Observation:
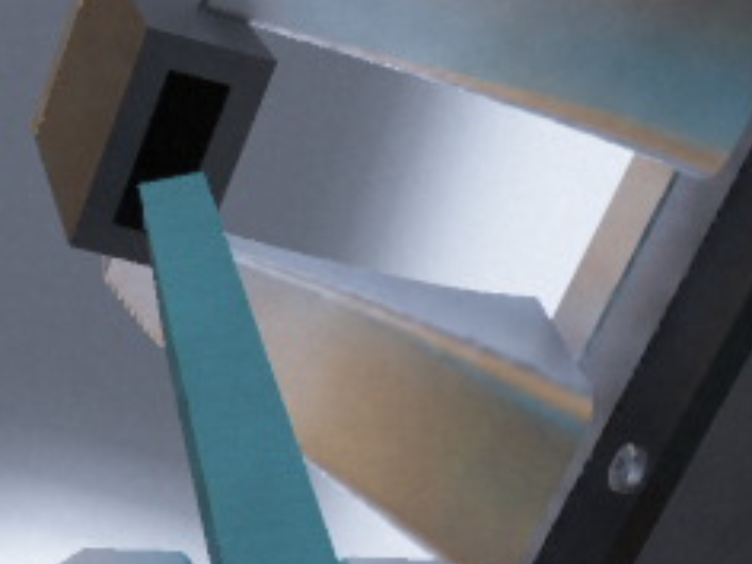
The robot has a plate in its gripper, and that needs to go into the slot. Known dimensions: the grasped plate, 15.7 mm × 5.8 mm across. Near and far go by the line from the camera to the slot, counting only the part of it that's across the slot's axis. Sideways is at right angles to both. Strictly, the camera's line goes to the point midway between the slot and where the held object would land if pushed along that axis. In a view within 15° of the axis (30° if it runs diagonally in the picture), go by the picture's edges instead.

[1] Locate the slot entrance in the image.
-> (170, 156)
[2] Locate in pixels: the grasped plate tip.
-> (183, 258)
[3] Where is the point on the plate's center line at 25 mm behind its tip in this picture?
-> (207, 348)
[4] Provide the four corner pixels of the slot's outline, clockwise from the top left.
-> (168, 69), (232, 85), (172, 239), (111, 223)
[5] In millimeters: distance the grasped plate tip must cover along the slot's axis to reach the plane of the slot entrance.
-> 15.1 mm
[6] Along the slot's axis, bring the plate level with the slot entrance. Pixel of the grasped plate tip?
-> (158, 204)
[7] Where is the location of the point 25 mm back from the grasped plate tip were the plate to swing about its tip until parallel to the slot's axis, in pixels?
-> (232, 367)
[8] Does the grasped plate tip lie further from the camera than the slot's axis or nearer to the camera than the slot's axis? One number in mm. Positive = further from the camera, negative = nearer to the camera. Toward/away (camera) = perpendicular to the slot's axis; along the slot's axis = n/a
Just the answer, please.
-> +4.0
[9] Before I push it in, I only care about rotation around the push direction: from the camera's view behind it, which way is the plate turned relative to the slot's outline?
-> Counterclockwise
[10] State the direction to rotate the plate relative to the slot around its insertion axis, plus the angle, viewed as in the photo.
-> clockwise, 28°
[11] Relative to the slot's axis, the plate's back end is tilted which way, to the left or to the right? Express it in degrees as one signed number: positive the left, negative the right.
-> +3
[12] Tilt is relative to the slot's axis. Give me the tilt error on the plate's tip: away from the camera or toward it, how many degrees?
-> Away from the camera, 6°
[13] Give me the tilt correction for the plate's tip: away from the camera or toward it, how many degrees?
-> Toward the camera, 6°
